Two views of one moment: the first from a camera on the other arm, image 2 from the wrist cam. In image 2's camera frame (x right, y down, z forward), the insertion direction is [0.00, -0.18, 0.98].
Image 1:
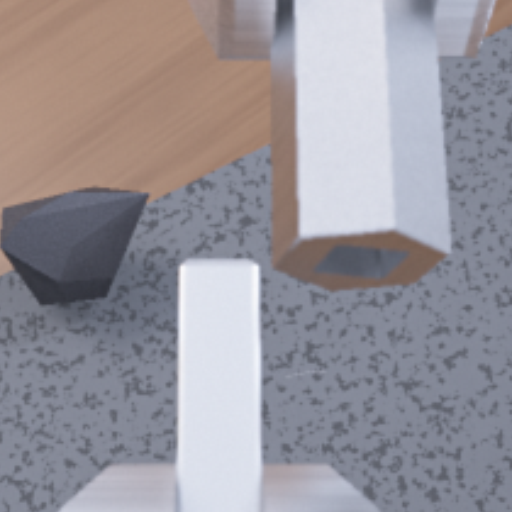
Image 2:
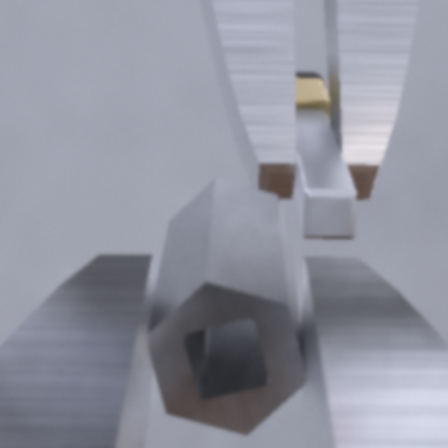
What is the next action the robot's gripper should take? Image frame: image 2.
Twist the held adapter 15° clockwise, as seen from its back end. Shift the held adapter 18.1 mm right and 0.8 mm toward the camera. Then push it straight on.
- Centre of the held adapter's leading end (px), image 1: (360, 262)
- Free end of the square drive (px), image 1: (219, 270)
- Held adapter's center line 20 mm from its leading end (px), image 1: (354, 122)
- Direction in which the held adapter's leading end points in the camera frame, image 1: [-0.01, 0.92, -0.40]
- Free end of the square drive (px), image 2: (330, 216)
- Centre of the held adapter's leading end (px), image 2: (231, 237)
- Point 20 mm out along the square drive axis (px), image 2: (341, 259)
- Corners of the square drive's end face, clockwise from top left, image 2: (308, 195), (352, 195), (351, 237), (307, 237)
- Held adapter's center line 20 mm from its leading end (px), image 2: (229, 282)
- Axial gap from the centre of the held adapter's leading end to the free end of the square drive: 2.4 mm
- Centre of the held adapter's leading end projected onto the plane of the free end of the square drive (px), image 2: (231, 232)
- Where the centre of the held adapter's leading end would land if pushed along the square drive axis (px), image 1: (361, 280)
